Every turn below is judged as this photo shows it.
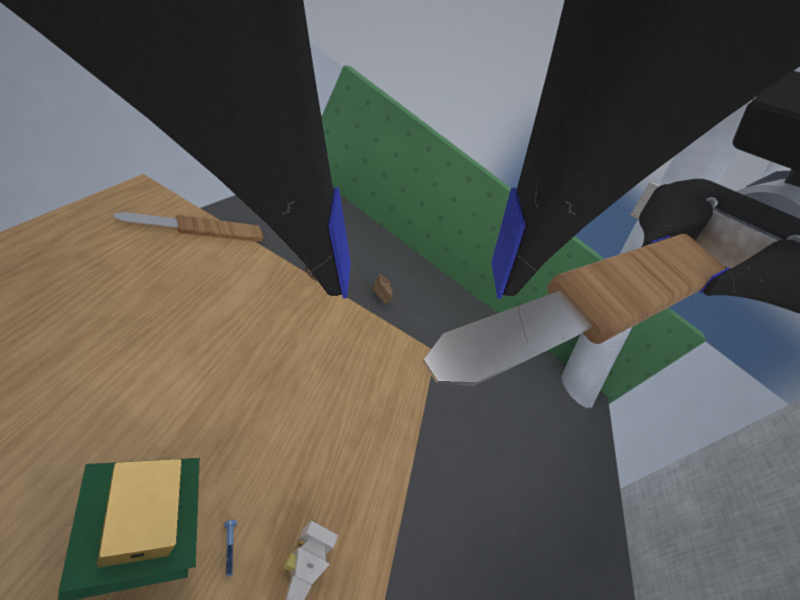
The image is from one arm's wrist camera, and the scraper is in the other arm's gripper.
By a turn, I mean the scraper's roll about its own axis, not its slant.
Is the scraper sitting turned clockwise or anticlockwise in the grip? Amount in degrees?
clockwise, 13°

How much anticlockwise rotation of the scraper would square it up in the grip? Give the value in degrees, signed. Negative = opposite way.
13
